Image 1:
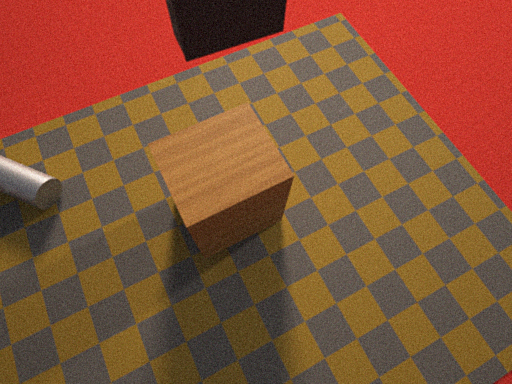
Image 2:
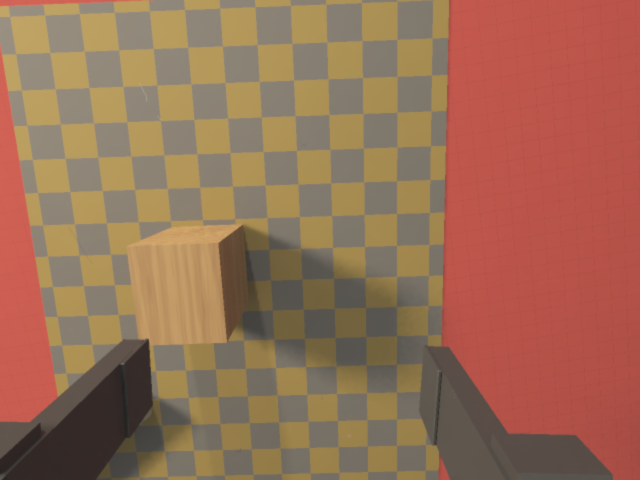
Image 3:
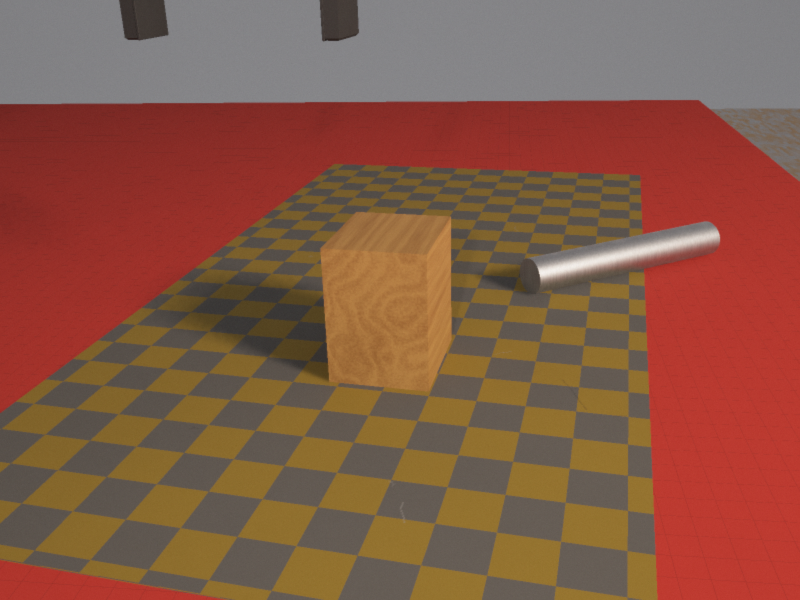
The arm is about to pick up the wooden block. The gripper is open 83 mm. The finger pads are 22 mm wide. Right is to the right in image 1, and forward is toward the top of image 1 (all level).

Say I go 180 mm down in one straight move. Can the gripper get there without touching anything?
No
